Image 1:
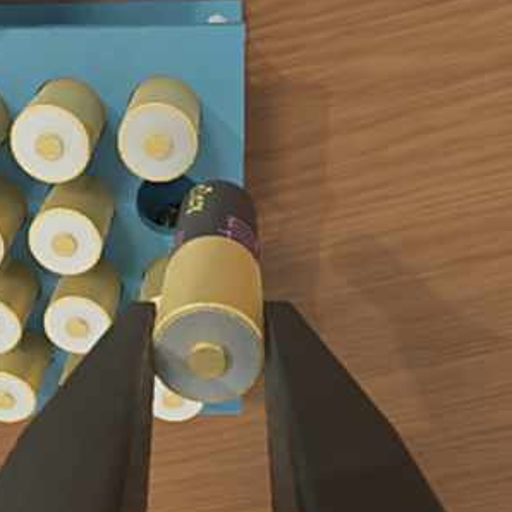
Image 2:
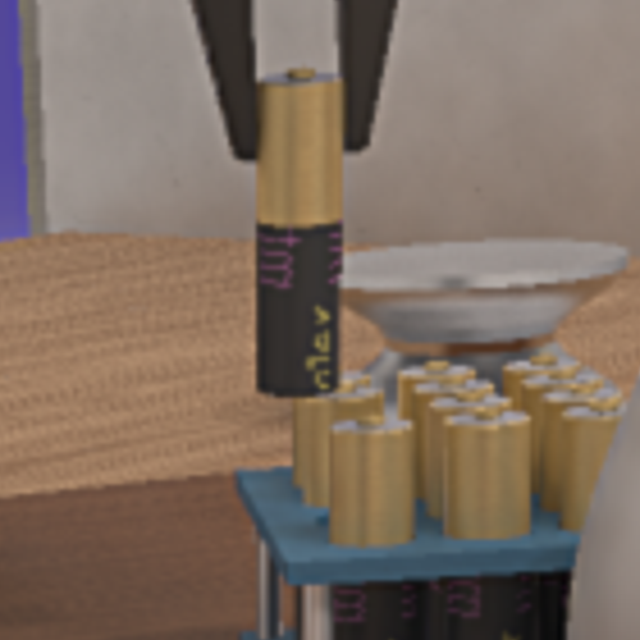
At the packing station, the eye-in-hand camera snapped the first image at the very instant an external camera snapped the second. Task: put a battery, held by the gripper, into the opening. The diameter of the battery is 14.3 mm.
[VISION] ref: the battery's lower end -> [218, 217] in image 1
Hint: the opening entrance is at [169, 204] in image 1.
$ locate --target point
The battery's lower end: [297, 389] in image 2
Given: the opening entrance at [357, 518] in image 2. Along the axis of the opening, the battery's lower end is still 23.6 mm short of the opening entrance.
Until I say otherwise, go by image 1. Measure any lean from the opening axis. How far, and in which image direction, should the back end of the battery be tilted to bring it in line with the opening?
2° to the right

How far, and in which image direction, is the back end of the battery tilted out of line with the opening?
2° to the left

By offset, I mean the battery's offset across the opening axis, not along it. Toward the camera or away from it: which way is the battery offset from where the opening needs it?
Toward

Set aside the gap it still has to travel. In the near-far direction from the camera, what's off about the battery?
It's too near the camera.

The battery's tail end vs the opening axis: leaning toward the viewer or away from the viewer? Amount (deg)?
toward, 4 deg

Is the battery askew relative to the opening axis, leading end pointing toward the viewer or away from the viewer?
away

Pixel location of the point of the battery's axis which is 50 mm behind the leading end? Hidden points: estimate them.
[207, 357]

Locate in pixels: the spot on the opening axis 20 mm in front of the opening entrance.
[163, 245]

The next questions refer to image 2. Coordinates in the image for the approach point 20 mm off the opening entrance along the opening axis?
[356, 401]

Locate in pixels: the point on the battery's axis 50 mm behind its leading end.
[300, 77]

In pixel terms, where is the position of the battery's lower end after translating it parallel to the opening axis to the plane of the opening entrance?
[299, 530]

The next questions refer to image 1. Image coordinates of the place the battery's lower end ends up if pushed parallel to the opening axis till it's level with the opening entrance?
[219, 171]
